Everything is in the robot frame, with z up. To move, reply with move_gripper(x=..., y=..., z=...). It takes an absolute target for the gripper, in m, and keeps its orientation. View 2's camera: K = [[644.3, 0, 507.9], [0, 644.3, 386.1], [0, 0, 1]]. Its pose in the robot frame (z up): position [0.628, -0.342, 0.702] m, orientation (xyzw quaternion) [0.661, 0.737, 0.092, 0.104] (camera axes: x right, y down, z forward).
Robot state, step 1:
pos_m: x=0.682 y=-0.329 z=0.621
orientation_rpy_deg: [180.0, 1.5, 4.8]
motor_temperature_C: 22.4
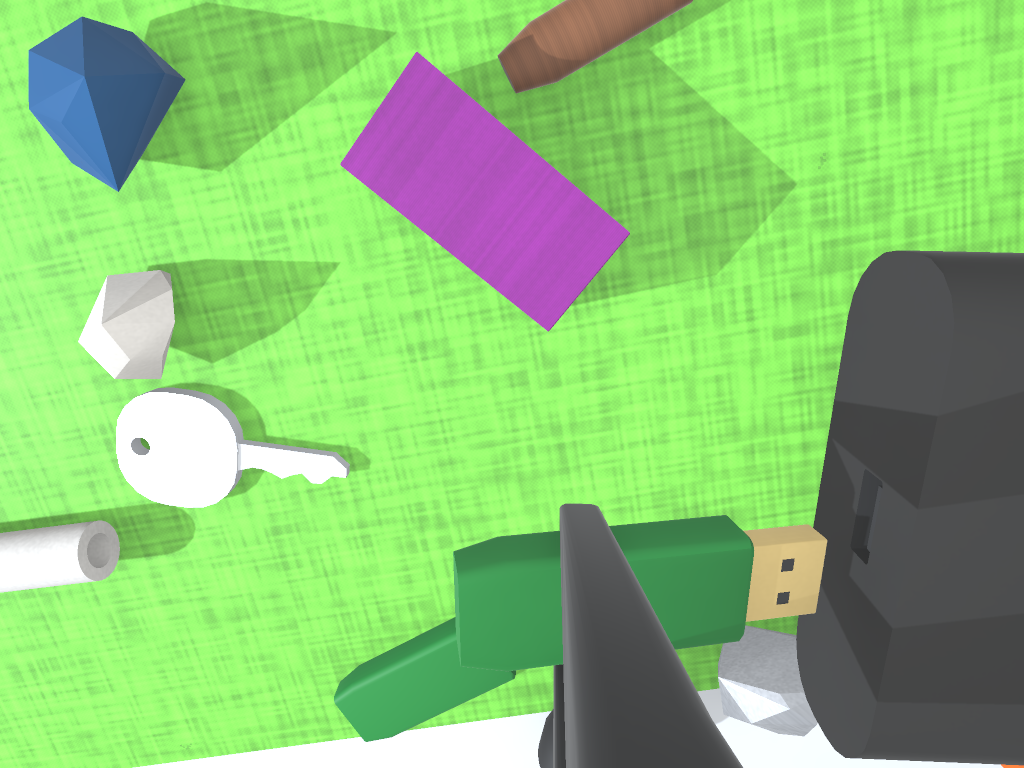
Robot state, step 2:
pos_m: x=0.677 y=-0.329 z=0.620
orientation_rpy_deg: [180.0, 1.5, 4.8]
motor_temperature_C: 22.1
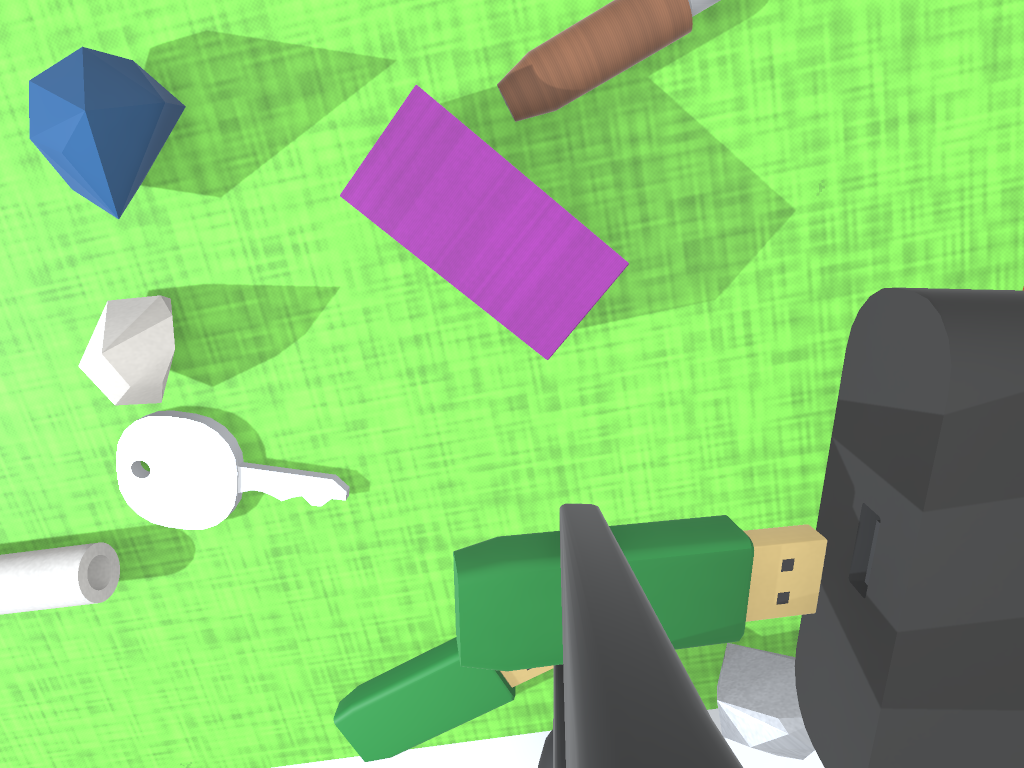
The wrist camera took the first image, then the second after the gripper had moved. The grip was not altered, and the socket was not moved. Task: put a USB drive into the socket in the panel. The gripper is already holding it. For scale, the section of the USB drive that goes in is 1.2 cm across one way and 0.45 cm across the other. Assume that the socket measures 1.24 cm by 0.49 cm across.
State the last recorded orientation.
[180.0, 1.5, 4.8]

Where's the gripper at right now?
x=0.677 y=-0.329 z=0.620

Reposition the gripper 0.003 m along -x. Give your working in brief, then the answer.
Now at x=0.677 y=-0.329 z=0.620
Move by x=-0.003 y=0.000 z=0.000
x: 0.677 - 0.003 = 0.674
y: -0.329 + 0.000 = -0.329
z: 0.620 + 0.000 = 0.620
So: move_gripper(x=0.674, y=-0.329, z=0.620)

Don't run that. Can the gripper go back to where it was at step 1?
move_gripper(x=0.682, y=-0.329, z=0.621)
